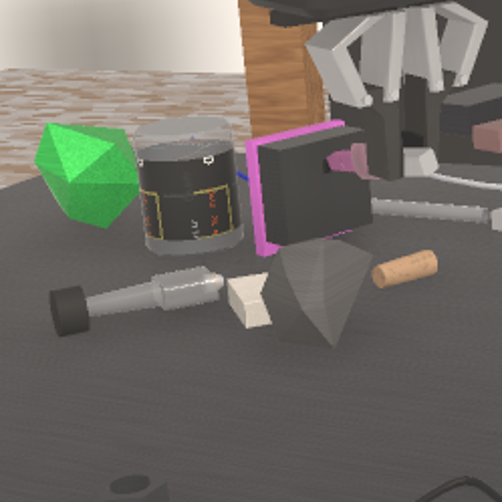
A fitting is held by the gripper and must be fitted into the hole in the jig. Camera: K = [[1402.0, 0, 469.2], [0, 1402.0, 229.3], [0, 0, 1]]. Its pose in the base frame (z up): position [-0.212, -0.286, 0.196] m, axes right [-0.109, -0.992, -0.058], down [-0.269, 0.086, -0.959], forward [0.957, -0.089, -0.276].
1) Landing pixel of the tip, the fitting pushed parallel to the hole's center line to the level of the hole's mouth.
(327, 159)
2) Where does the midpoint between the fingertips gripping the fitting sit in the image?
(403, 171)
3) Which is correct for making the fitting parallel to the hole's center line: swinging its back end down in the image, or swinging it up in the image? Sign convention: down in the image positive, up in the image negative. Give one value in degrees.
7
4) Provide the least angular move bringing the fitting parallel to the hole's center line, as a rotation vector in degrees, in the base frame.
[4, -5, -3]
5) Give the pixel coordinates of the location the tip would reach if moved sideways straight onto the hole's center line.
(333, 166)
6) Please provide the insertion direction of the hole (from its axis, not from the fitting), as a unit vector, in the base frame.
[0.79, 0.62, 0.00]
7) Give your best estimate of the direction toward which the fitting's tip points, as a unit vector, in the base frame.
[0.75, 0.66, -0.10]
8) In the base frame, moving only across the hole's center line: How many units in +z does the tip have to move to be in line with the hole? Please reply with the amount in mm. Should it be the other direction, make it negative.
-3.0
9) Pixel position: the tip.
(333, 160)
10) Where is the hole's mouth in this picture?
(328, 165)
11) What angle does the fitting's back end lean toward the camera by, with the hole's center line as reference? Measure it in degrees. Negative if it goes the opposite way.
-1
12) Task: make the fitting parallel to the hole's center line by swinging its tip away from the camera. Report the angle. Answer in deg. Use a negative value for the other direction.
1
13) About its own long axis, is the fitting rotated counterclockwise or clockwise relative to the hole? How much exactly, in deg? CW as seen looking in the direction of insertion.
Unclear from this view: somewhere between 1 deg clockwise and 44 deg counterclockwise. I'd look again from closer, or from another side.
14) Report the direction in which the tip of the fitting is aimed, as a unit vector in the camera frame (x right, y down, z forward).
[-0.73, -0.05, 0.68]
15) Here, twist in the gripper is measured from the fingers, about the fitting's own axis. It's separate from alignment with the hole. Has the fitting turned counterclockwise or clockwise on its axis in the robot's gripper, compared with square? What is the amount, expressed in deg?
Can't tell exactly from this view: somewhere between 7 deg clockwise and 38 deg counterclockwise. A closer look or another angle would help.
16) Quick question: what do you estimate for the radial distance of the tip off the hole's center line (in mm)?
3.0 mm
